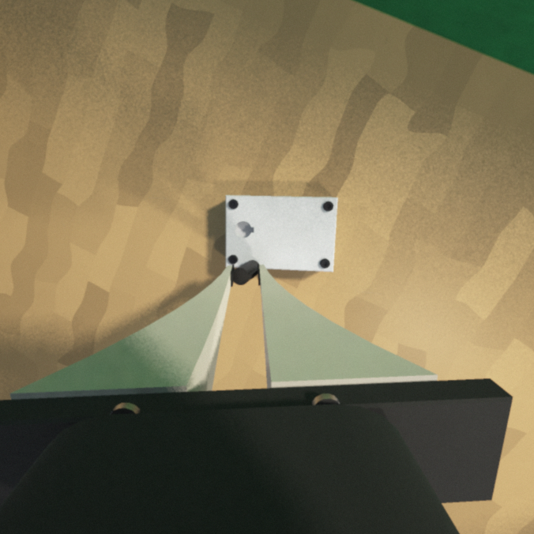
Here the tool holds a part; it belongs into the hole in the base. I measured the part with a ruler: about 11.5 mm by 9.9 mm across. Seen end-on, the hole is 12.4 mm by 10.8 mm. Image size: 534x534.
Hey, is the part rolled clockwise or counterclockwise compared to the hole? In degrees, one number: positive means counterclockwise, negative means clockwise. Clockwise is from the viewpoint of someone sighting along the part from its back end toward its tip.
2

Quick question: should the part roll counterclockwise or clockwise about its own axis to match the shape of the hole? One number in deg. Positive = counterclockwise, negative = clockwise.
-2

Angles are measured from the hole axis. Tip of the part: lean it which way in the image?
Left

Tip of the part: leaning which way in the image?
Right

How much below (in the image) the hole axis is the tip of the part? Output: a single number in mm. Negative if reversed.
24

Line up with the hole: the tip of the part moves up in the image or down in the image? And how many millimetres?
Up, 24 mm
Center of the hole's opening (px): (243, 229)
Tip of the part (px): (252, 267)
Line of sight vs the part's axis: 19 deg
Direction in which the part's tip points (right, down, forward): [0.23, -0.14, 0.96]

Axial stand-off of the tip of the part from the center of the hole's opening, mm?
Hard to tell when looking along the axis: probably 0 to 14 mm. A side view would settle it.
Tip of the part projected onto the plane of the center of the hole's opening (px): (253, 266)
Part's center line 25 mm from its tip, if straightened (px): (245, 276)
